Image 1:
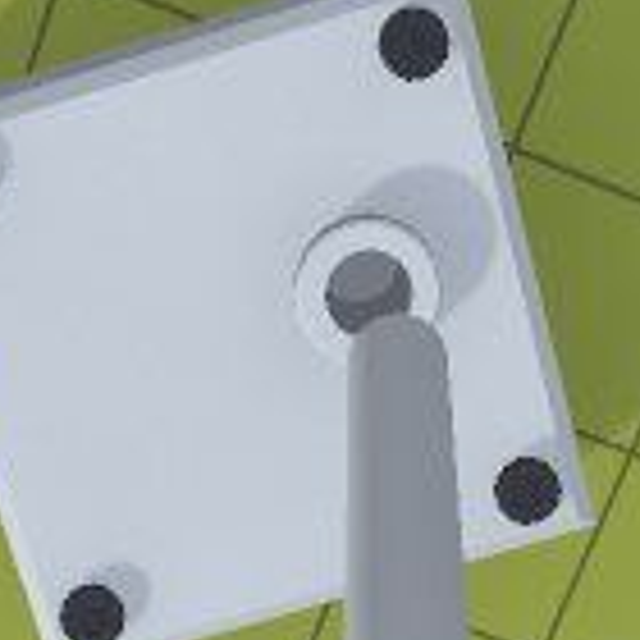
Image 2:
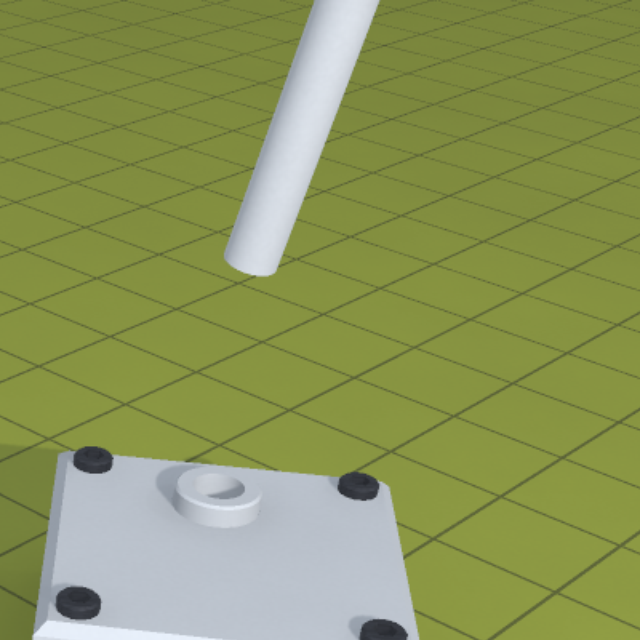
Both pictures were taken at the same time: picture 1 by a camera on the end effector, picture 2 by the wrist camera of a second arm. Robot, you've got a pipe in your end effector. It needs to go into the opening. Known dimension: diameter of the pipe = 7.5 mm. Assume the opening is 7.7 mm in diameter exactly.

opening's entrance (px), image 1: (369, 294)
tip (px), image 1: (397, 361)
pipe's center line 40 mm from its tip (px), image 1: (406, 606)
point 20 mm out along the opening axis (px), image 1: (383, 335)
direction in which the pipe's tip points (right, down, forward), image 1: [0.03, -0.56, 0.83]
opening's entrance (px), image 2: (218, 486)
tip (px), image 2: (250, 261)
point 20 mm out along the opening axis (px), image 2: (238, 362)
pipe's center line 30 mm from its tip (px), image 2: (327, 53)
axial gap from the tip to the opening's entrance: 0.035 m
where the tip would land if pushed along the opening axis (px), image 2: (214, 484)
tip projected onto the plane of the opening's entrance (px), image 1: (370, 287)
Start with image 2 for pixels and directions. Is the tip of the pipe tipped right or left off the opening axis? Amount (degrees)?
left, 10°
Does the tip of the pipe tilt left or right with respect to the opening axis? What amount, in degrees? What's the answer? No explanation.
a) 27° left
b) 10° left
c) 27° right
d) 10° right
b
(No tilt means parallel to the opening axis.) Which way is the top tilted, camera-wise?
Toward the camera.
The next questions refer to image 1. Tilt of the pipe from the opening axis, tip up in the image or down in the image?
up
